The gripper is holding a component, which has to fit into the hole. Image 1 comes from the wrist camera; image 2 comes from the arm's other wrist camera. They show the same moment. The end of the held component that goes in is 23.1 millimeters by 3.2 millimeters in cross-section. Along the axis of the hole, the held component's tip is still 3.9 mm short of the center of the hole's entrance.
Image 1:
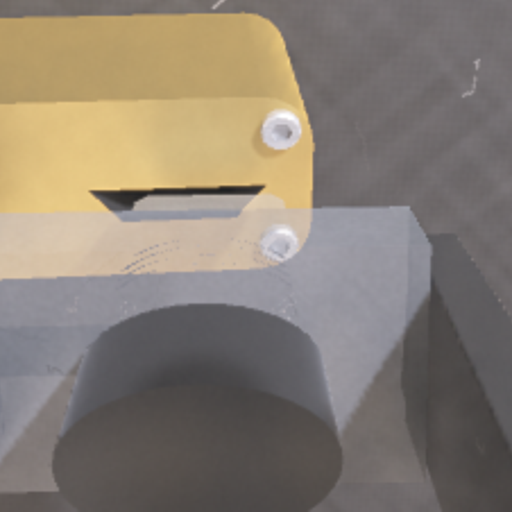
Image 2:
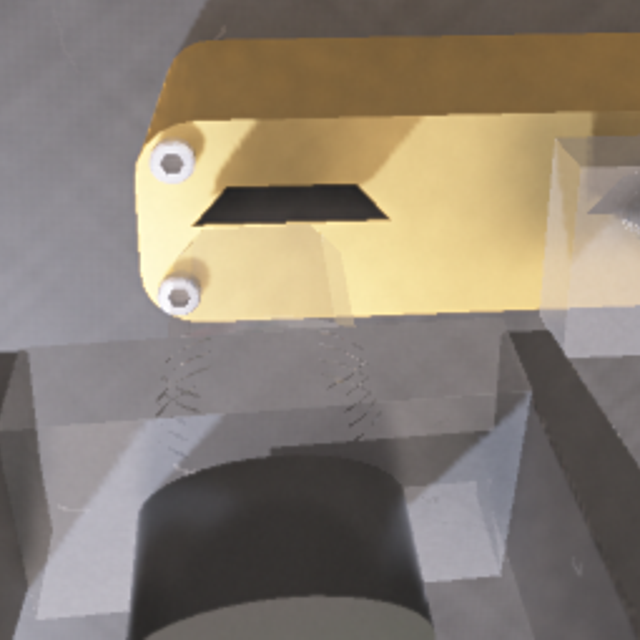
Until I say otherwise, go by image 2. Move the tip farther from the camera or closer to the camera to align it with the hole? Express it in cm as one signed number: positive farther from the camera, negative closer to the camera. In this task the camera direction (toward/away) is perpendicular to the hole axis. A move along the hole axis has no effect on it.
-0.2
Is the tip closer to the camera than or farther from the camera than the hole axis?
Farther
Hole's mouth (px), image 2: x=291, y=204
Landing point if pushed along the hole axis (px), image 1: x=209, y=189
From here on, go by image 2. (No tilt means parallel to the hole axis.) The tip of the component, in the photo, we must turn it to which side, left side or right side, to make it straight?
right
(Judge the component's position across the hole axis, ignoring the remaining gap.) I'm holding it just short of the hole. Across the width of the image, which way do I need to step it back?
To the right.
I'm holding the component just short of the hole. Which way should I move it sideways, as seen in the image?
Right.
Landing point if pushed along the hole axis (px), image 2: x=256, y=220
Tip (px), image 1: x=209, y=203
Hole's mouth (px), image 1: x=178, y=203
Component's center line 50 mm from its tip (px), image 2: x=279, y=607
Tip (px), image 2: x=256, y=234
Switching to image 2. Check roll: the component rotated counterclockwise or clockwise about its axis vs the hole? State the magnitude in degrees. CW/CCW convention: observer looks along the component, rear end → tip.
0°
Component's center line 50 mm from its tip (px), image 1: x=199, y=432
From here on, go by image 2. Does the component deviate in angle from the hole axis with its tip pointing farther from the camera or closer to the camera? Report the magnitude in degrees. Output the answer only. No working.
Closer, 9°
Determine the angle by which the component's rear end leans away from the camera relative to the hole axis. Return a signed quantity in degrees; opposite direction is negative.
9
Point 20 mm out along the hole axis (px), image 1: x=176, y=286
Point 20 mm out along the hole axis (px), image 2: x=298, y=282
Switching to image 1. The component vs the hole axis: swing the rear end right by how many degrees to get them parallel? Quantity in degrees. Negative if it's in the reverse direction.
2
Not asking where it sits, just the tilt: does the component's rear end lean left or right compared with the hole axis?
Left
